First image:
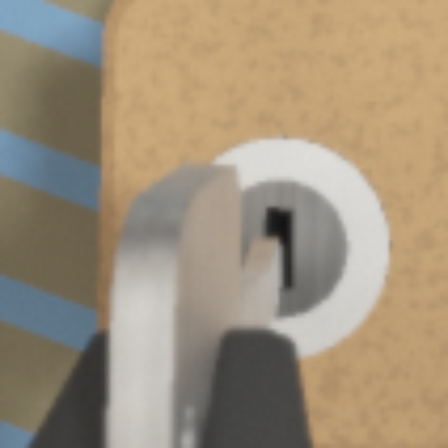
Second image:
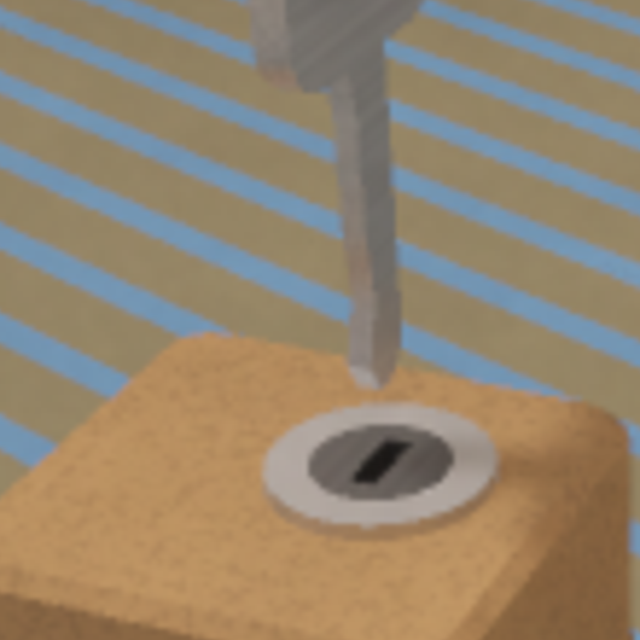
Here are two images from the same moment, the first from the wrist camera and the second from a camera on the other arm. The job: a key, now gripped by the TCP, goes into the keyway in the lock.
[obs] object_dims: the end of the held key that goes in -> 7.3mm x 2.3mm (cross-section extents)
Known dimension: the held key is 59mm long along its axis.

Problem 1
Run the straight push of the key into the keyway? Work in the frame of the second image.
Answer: Yes. It's lined up and straight, so slide it straight in.
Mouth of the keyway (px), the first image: (279, 248)
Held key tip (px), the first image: (268, 264)
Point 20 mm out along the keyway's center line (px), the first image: (252, 290)
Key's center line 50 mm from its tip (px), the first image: (170, 423)
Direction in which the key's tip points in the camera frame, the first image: [-0.01, 0.04, 1.00]
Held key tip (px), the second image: (375, 382)
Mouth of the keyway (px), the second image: (380, 462)
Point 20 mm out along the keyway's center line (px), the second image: (368, 267)
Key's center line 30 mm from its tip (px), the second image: (354, 73)
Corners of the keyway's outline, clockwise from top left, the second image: (385, 438), (412, 444), (375, 486), (347, 480)
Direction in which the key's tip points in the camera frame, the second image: [-0.01, 0.88, 0.48]
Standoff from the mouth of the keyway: 8.4 mm
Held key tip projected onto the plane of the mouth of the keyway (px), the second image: (380, 462)
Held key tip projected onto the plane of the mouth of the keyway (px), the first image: (279, 248)
